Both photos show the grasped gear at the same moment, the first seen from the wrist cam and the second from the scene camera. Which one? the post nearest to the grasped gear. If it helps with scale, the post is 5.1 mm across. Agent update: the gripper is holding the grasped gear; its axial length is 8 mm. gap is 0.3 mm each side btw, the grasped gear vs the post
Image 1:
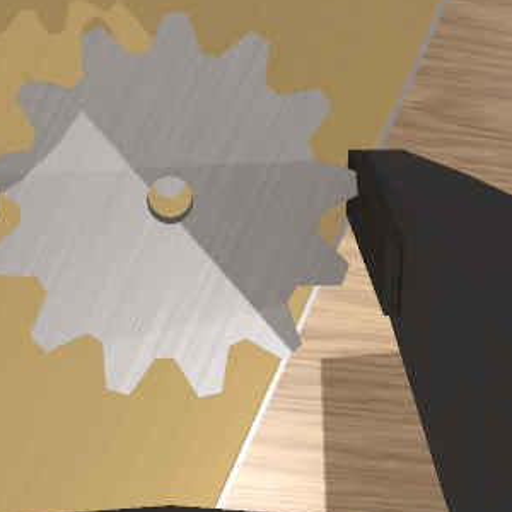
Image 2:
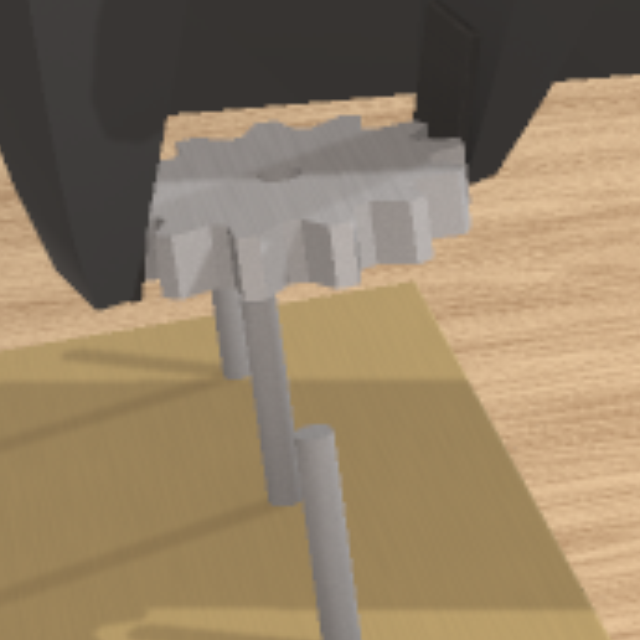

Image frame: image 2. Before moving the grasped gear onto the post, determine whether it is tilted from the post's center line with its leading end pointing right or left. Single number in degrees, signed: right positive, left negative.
0
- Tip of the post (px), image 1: (169, 180)
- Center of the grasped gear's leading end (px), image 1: (170, 194)
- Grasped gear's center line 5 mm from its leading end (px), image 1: (170, 198)
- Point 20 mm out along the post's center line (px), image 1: (168, 190)
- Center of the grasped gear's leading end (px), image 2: (287, 235)
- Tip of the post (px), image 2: (313, 432)
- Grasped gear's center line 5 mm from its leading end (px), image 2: (282, 197)
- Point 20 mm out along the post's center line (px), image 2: (293, 284)
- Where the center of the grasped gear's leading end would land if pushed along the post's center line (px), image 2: (314, 431)
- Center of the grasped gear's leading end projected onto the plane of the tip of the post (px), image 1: (170, 180)
